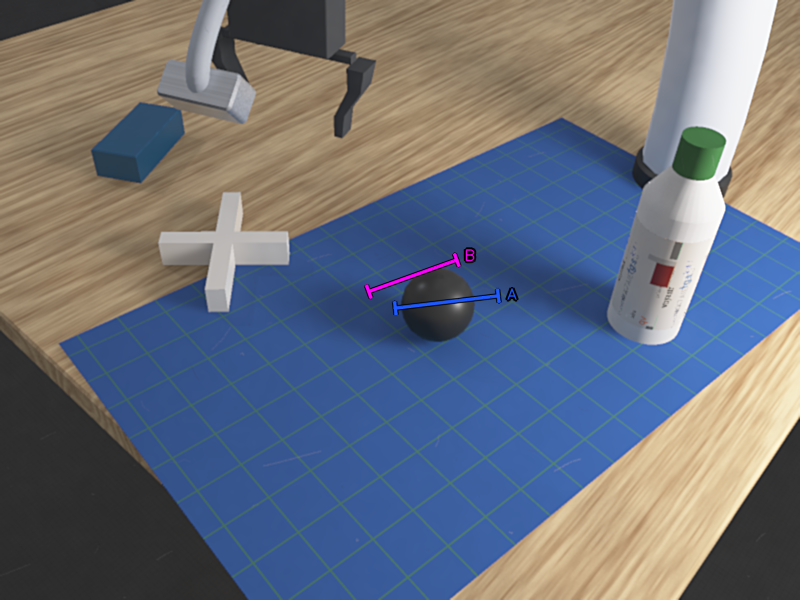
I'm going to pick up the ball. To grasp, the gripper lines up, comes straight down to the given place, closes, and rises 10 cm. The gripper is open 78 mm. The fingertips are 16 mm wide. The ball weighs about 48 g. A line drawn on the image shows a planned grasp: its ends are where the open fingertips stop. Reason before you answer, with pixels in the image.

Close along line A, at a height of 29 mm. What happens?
Open fingertips: (395, 308) and (498, 295)
Way in: clear.
The fingers overlap it by 25 mm from their tips.
Width at the pads: 52 mm
Once gripped, the pads press on it about 10° from head-on.
Weight: about 48 g
Center of mass: (437, 305), 0 mm horizontally from the middle of where it's gripped
The pads can hold that.
Answer: It's held firmly, and lifts cleanly.
